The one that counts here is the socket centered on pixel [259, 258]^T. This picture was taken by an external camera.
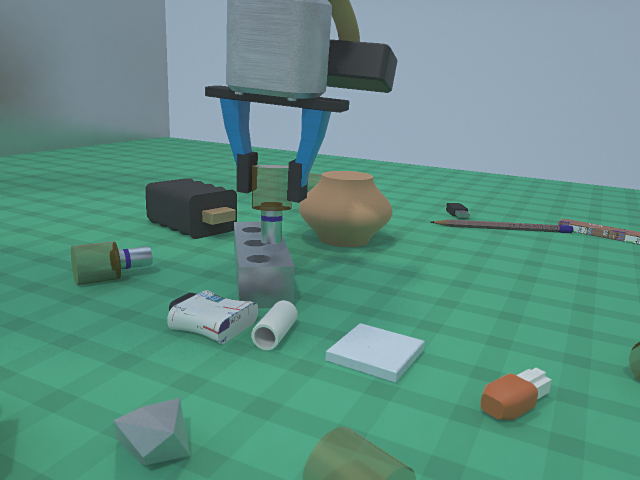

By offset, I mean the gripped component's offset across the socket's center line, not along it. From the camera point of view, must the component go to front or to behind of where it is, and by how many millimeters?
To front, 16.4 mm

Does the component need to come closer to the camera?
Yes.

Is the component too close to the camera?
No.

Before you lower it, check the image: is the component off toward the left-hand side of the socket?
No

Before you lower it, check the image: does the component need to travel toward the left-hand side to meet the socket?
Yes

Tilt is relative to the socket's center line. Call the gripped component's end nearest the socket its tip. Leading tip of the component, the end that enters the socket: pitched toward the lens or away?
Toward the lens

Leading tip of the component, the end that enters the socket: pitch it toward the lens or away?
Away
